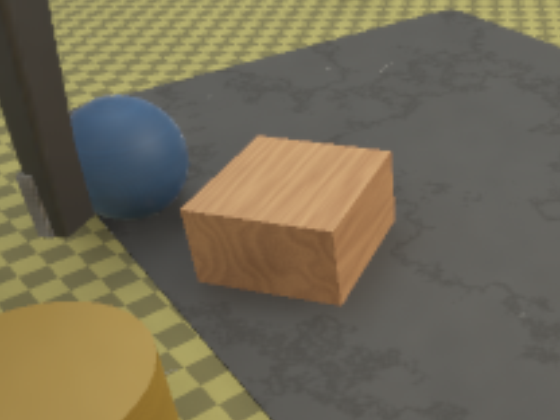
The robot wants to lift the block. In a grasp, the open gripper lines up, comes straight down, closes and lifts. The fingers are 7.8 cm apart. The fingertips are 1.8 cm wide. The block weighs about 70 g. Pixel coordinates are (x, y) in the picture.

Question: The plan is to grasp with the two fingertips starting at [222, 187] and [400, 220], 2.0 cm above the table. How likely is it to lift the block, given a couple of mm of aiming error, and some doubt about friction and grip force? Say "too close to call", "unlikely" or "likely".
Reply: likely
